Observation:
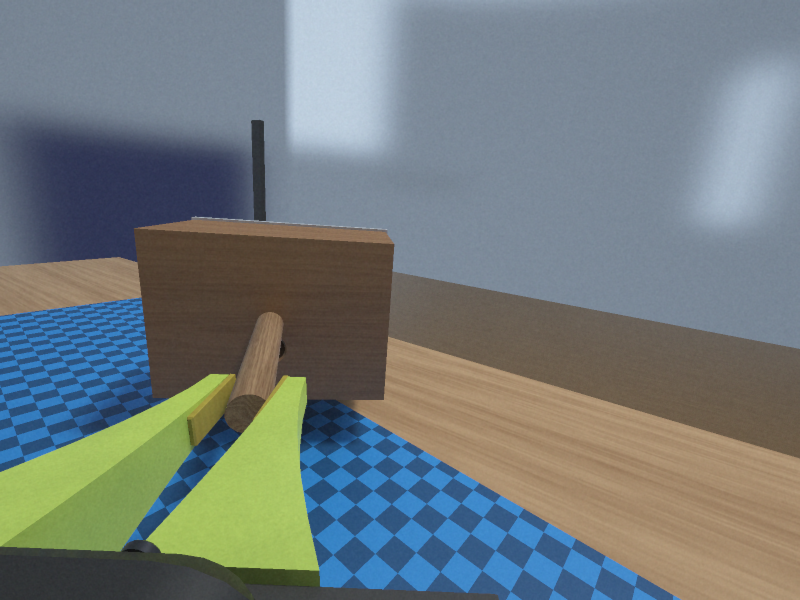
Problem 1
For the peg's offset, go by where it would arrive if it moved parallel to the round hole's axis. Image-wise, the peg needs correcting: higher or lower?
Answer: Lower
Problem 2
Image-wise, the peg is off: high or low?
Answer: High
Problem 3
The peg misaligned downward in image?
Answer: No
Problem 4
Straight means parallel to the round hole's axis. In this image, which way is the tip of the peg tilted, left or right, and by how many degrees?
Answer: Left, 8 degrees
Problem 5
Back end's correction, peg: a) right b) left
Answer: b
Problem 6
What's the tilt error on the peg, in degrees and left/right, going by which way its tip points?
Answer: 8° left
